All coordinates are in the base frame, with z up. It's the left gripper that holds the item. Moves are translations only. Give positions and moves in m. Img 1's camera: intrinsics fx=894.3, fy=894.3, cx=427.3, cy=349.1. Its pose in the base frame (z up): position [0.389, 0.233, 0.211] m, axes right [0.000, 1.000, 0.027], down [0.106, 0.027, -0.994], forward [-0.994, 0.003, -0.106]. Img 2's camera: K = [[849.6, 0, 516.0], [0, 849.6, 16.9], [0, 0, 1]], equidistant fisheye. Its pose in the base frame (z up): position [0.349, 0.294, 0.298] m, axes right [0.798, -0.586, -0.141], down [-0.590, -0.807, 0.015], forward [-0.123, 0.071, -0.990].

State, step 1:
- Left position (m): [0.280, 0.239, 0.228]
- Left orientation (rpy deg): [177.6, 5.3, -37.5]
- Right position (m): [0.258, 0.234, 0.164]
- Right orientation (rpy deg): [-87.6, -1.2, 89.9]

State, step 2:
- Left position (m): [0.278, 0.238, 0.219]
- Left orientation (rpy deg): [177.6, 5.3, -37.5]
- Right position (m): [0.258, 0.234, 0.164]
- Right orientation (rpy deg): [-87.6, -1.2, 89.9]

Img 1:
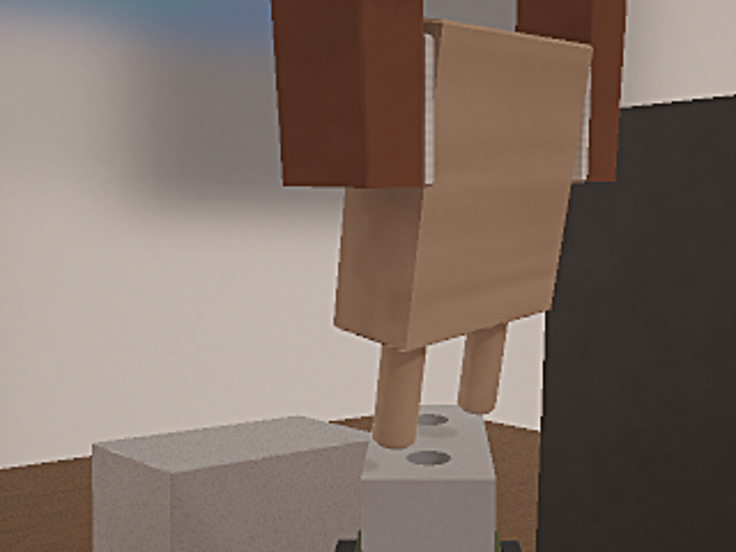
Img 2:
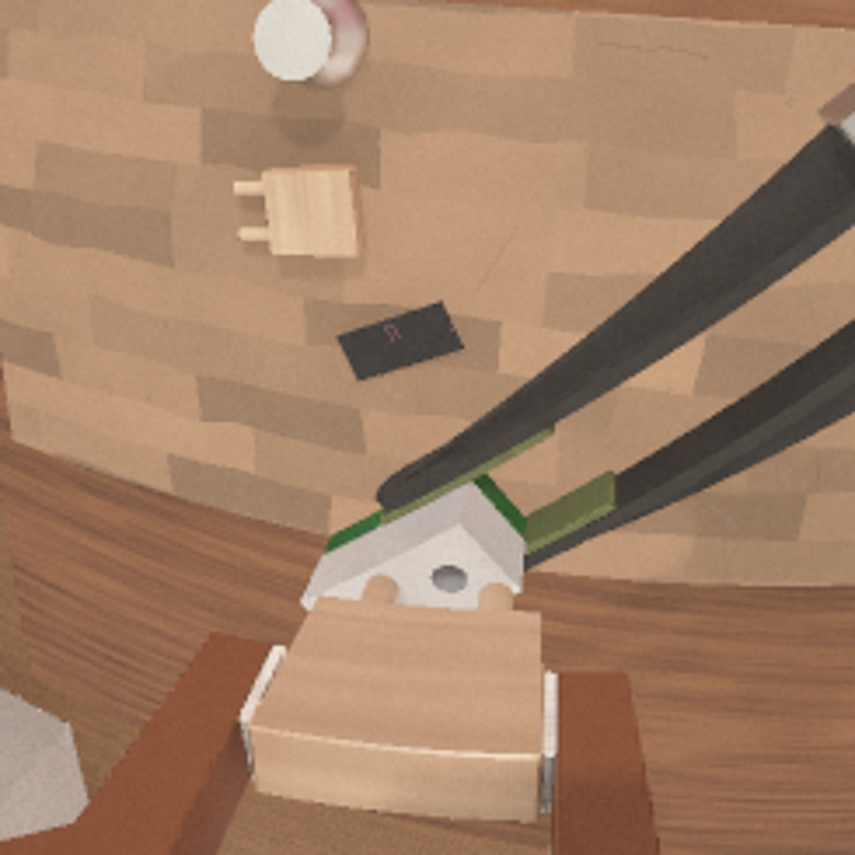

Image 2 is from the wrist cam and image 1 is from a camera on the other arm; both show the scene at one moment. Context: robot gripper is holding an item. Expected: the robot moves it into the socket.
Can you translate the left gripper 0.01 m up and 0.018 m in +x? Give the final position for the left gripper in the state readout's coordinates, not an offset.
[0.296, 0.238, 0.229]

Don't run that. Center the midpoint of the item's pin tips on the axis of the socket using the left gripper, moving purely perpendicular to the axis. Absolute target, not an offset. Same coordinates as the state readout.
[0.270, 0.237, 0.220]

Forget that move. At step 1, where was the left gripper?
[0.280, 0.239, 0.228]
